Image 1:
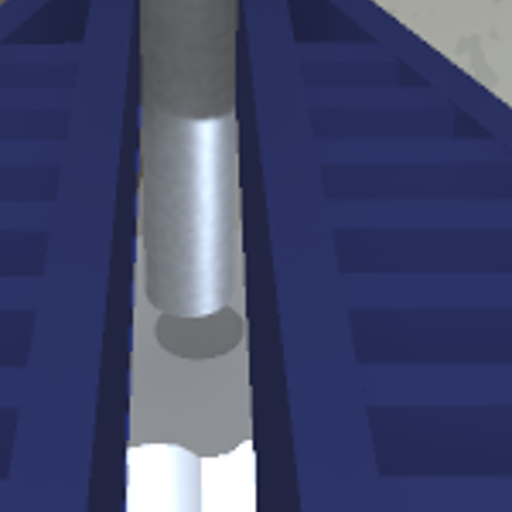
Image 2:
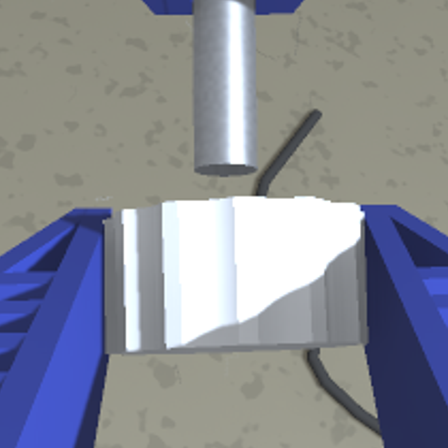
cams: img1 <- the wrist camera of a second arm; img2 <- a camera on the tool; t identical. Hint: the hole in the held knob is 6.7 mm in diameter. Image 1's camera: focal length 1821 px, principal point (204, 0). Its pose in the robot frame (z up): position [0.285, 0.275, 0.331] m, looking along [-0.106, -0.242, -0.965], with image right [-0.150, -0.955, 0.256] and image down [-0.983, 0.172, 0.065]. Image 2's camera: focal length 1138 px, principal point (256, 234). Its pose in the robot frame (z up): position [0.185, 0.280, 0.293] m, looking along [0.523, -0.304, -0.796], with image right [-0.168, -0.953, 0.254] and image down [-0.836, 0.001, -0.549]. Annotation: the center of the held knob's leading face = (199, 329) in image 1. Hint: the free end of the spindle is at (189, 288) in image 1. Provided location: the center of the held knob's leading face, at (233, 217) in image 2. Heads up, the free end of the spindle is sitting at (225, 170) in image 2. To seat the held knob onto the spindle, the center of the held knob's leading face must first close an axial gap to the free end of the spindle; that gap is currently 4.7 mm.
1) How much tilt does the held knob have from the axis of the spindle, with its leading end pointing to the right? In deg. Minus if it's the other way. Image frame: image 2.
-1

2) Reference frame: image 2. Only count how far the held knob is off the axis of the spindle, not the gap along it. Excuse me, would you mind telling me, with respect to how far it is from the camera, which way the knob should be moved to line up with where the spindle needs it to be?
Nearer the camera

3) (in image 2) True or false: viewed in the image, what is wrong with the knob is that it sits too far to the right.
True

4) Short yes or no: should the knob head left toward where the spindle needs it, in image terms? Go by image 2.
Yes

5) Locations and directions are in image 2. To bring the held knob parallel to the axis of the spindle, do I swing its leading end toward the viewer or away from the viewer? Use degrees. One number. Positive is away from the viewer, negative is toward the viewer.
1
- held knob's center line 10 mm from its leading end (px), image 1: (202, 428)
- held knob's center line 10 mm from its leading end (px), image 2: (237, 316)
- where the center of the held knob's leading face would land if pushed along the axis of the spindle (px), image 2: (233, 172)
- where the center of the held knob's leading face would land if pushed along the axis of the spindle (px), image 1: (199, 279)

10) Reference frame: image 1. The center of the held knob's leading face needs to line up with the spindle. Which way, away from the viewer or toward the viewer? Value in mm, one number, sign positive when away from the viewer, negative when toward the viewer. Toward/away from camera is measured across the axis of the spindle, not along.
-1
